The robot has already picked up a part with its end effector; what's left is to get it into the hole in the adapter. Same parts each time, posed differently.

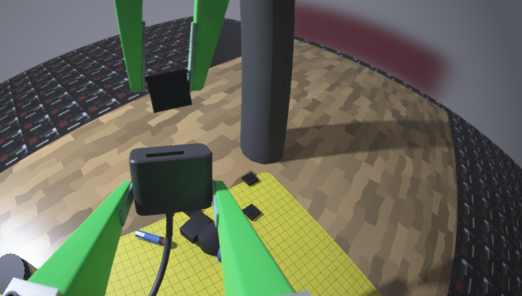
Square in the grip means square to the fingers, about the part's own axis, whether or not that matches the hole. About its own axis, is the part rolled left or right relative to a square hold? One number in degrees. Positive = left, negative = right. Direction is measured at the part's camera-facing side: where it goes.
0.0
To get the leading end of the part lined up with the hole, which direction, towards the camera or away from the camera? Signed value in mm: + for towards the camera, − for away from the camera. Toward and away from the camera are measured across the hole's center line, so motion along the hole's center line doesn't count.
1
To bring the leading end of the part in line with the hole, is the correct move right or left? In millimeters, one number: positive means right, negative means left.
-5
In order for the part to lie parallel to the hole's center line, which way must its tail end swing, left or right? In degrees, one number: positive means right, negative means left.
8.8
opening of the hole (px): [165, 154]
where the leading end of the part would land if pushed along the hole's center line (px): [174, 153]

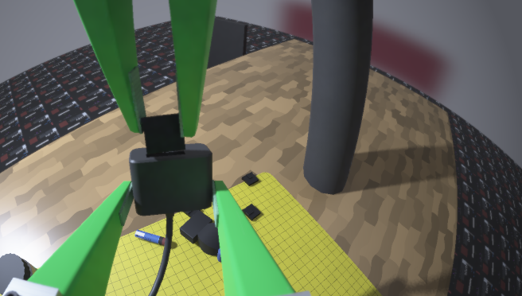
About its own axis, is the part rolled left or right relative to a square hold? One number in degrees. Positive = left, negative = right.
-22.3
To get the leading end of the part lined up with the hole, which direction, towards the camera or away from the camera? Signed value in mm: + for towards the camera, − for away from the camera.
-4
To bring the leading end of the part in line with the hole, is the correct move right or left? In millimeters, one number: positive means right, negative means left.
0
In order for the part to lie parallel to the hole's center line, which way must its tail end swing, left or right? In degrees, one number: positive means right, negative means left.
3.2
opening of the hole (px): [165, 154]
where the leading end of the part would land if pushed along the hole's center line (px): [166, 156]

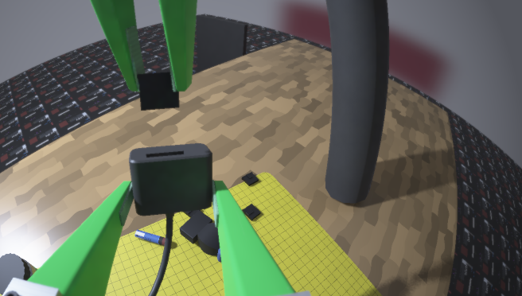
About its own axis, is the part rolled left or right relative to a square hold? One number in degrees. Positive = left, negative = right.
-31.6
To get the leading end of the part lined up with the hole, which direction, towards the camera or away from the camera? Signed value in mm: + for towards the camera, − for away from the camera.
3
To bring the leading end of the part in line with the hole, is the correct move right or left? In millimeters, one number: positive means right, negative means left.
1
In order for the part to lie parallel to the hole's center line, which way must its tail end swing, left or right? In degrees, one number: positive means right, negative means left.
0.7
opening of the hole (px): [165, 154]
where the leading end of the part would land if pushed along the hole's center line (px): [162, 152]

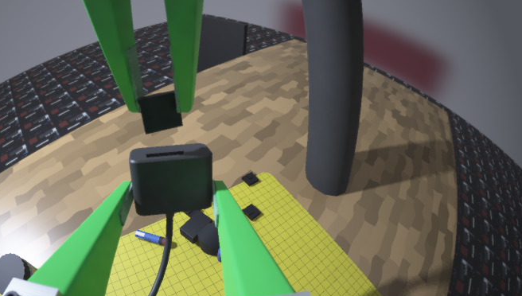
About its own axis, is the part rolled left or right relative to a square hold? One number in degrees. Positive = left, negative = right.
-28.7
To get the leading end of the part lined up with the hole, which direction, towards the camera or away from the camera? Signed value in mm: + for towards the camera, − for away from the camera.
2
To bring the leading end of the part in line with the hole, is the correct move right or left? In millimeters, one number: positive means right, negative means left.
0
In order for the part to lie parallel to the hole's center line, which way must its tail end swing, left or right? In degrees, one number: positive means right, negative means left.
6.6
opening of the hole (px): [165, 154]
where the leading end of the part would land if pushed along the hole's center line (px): [165, 152]

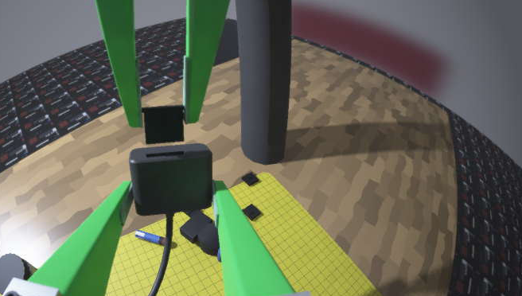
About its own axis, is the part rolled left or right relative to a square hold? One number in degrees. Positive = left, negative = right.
0.0
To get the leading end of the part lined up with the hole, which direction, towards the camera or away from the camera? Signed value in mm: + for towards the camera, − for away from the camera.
0
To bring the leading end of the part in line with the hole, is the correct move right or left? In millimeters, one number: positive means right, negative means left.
0
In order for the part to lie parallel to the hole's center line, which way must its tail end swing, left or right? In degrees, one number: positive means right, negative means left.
0.0
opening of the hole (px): [165, 154]
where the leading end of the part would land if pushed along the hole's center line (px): [165, 154]

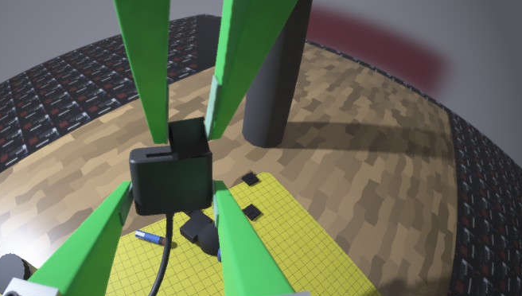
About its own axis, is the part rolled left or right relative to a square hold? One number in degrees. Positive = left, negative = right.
-26.0
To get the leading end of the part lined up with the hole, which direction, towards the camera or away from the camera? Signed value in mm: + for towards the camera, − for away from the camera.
-8
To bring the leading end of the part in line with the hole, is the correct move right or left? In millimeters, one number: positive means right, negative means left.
-13
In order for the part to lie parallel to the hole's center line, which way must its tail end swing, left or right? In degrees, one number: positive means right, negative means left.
9.9
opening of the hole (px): [165, 154]
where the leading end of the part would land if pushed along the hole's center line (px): [192, 158]

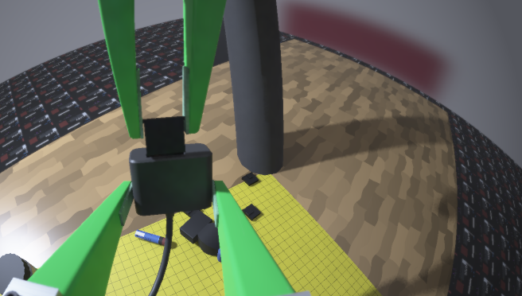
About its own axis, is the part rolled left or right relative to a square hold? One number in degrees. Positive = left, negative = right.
0.0
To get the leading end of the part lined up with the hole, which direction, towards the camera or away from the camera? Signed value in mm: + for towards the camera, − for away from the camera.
-4
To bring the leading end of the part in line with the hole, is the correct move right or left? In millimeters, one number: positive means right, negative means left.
0
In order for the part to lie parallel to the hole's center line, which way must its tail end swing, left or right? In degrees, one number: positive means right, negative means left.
1.1
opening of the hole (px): [165, 154]
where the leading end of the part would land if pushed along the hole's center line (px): [166, 156]

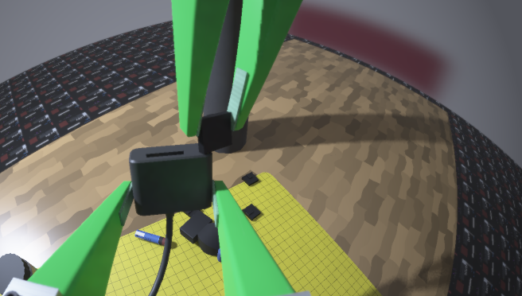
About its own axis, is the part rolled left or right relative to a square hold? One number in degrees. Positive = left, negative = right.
-6.3
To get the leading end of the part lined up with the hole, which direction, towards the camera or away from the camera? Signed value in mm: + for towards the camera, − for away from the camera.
4
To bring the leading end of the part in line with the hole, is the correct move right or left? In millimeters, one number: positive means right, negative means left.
-26
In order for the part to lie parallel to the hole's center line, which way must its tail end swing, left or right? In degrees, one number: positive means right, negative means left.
4.6
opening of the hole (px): [165, 154]
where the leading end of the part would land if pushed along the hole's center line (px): [216, 150]
